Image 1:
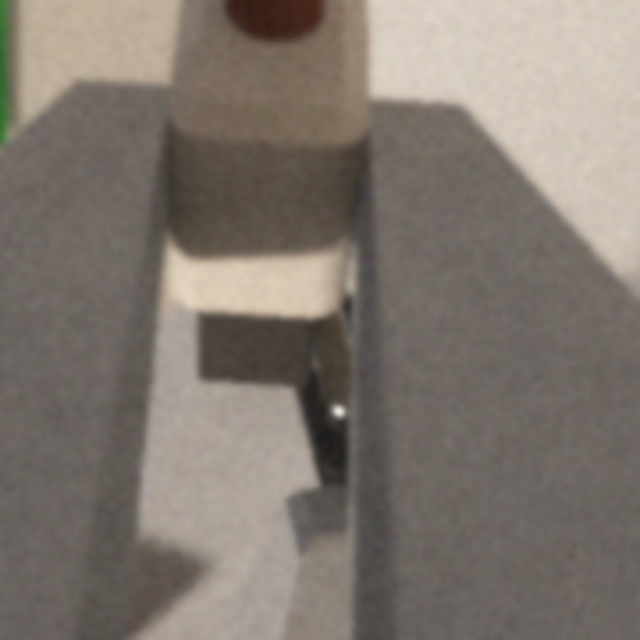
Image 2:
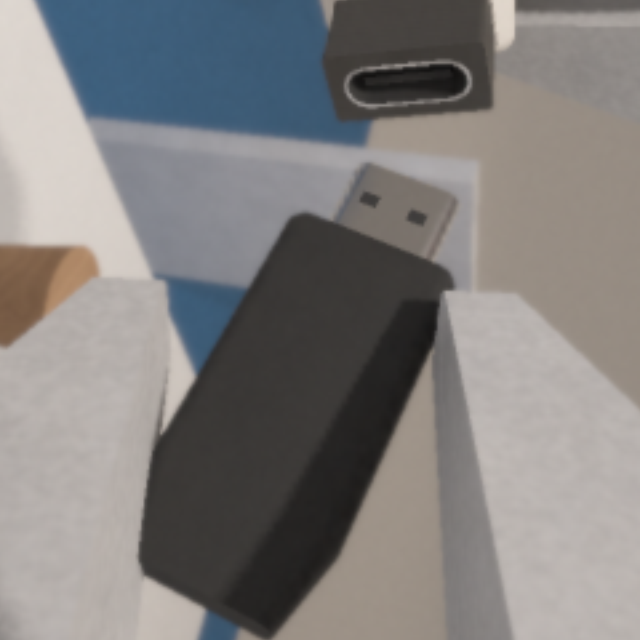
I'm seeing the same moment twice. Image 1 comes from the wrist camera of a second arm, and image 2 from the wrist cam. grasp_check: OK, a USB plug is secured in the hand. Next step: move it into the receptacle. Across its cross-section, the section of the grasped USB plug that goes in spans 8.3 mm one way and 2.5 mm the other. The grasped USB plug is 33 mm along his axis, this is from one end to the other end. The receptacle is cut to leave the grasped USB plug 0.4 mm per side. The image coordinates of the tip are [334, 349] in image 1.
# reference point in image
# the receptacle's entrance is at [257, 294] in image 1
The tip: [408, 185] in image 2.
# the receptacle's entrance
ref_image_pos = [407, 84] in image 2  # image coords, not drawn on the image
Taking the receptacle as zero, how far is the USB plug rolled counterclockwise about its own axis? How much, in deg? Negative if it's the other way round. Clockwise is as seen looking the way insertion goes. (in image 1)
-17

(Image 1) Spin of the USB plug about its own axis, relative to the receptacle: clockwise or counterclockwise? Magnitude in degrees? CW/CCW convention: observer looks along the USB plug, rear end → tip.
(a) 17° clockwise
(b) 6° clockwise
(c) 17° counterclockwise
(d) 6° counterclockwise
a

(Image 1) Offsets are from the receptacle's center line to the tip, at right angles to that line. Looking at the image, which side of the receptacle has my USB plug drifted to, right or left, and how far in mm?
Right, 5.1 mm

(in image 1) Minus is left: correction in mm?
-5.1 mm

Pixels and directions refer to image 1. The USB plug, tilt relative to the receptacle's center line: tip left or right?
Left

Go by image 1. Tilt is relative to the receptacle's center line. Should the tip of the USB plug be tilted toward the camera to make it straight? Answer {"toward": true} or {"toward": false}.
{"toward": false}

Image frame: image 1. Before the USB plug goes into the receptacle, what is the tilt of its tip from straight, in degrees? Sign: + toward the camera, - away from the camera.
+19°

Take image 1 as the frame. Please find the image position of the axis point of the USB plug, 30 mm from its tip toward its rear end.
[340, 442]

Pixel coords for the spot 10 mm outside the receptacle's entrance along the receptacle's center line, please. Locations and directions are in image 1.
[251, 383]

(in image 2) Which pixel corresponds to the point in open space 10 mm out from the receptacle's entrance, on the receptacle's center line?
[394, 173]

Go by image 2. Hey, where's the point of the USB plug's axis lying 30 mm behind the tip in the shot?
[218, 554]

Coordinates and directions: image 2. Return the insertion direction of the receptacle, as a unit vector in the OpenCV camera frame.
[0.18, -0.67, 0.72]

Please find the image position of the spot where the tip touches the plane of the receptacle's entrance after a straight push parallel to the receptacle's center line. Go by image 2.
[414, 134]

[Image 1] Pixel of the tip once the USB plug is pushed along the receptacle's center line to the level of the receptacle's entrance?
[341, 296]

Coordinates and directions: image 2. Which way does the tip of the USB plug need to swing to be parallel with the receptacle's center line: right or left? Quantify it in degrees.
Left, 16°

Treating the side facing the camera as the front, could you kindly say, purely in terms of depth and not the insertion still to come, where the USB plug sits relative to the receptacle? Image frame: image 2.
Behind it
